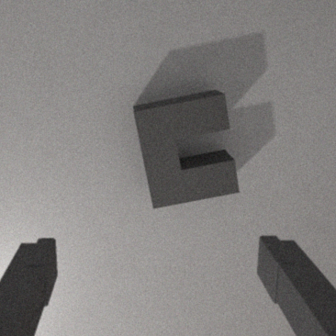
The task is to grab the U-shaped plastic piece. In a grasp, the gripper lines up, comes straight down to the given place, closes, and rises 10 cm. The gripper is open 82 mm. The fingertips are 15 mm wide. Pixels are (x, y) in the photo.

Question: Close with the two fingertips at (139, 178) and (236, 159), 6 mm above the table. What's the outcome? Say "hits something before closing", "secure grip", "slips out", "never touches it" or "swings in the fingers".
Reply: secure grip
